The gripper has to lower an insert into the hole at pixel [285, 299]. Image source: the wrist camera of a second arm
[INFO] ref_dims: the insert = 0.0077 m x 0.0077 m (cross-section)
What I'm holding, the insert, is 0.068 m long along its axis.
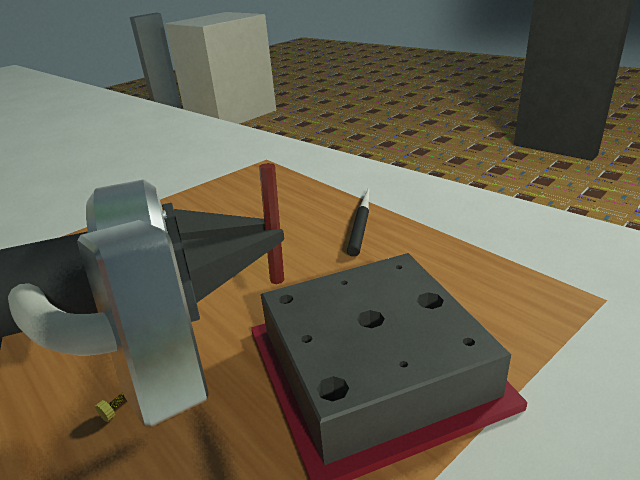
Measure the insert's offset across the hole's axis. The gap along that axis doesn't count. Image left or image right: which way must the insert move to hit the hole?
Image right
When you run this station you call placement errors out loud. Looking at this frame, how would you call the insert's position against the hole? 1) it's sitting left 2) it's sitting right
1
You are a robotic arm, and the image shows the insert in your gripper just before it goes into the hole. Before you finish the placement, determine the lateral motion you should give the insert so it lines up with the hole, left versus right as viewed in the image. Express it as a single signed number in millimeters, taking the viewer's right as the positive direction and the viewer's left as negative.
+3.6 mm
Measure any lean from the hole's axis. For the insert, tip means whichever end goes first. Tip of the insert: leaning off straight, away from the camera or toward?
Toward
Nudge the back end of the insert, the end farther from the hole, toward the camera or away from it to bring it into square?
Toward the camera
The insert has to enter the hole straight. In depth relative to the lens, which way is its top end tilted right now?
Away from the lens
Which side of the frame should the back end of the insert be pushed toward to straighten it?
Left
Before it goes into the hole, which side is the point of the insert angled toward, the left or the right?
It's angled toward the left.
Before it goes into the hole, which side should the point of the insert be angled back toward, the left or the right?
It should be angled back toward the right.
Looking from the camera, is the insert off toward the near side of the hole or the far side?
Near side
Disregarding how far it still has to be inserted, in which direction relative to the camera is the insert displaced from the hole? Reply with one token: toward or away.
toward
